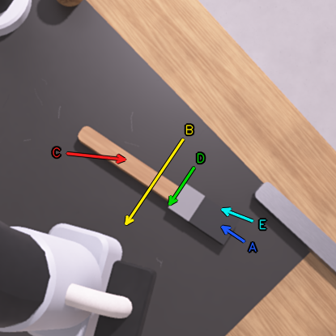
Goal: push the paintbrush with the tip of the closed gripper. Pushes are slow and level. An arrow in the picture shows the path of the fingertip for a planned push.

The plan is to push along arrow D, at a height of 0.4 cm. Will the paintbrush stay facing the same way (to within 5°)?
No
